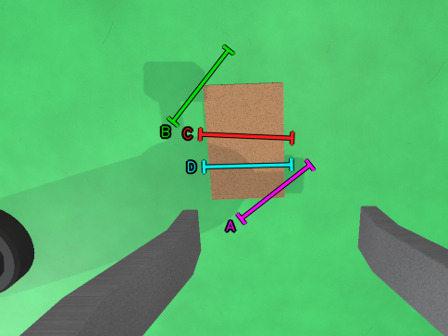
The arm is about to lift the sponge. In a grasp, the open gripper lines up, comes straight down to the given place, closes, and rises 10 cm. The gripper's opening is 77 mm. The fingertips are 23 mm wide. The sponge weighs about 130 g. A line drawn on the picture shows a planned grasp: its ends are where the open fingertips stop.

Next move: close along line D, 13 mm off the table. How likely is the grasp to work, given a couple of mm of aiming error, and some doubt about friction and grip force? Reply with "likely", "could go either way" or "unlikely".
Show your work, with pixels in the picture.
Open fingertips: (204, 166) and (291, 164)
Way in: clear.
The fingers overlap it by 14 mm from their tips.
Width at the pads: 61 mm
Once gripped, the pads press on it head-on.
Weight: about 130 g
Center of mass: (246, 140), 23 mm horizontally from the middle of where it's gripped
The pads can hold that.
Answer: likely
